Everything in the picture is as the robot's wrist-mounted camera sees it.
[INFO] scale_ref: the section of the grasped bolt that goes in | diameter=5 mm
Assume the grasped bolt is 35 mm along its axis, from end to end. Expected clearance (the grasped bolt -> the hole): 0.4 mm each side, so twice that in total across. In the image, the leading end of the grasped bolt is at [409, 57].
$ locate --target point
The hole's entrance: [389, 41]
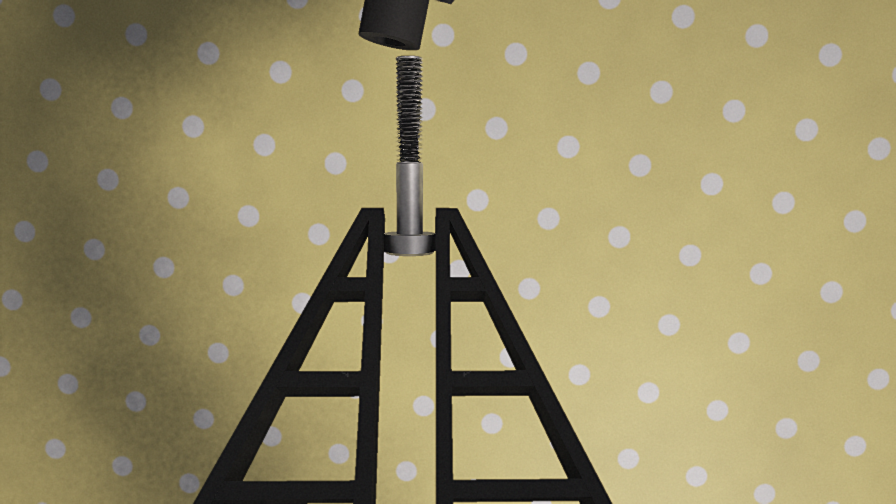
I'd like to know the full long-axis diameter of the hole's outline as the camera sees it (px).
33 px
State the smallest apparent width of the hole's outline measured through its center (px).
6 px
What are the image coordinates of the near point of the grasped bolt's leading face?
[409, 55]
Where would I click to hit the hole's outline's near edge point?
[389, 38]
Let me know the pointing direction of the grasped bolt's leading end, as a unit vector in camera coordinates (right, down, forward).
[0.00, -0.99, -0.13]
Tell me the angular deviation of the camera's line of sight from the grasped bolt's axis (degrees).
80°
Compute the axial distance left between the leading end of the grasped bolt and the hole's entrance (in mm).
2 mm
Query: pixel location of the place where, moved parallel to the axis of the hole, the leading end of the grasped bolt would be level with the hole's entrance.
[411, 44]
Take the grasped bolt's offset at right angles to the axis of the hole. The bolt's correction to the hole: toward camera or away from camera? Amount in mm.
Away from camera, 2 mm.
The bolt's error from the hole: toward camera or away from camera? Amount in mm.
Toward camera, 2 mm.
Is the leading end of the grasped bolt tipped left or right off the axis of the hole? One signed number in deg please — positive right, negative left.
-11
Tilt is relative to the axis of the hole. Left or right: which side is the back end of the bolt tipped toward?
Right
